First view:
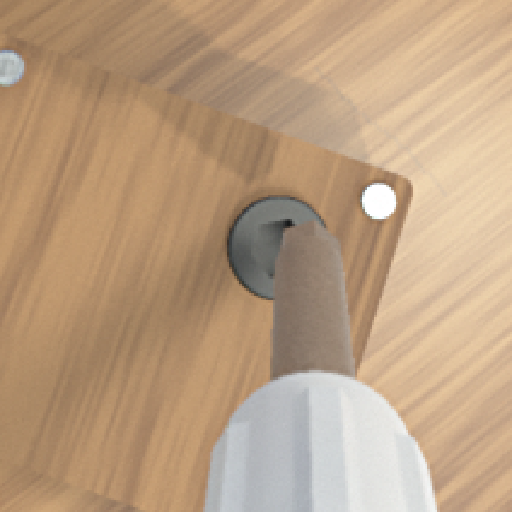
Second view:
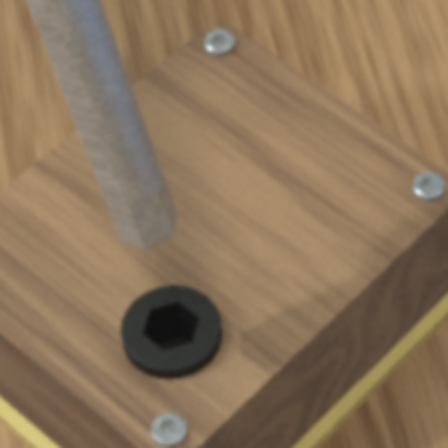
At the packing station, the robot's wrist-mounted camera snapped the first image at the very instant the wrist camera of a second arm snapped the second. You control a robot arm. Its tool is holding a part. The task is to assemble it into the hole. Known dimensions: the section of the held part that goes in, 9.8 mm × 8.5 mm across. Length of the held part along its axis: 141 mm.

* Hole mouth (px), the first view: (280, 247)
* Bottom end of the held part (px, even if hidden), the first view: (308, 250)
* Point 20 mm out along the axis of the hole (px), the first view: (294, 248)
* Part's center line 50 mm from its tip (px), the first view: (312, 363)
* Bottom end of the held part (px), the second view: (150, 230)
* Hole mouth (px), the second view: (171, 325)
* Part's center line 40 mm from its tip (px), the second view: (73, 26)
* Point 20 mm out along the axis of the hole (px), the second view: (160, 259)
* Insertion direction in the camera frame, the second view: [-0.01, 0.59, 0.81]
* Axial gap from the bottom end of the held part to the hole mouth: 29.2 mm
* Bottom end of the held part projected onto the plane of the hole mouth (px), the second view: (166, 329)
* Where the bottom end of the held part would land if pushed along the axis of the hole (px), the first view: (286, 249)
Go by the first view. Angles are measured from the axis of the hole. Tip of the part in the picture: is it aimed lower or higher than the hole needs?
higher
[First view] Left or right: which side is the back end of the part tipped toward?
Left
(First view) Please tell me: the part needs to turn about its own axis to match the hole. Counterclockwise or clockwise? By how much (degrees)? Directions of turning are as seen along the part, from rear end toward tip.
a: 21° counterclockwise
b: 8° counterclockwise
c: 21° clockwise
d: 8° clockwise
d
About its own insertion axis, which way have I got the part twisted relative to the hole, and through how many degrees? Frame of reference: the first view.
Counterclockwise, through 8 degrees.
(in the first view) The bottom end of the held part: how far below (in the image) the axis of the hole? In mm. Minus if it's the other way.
+0.3
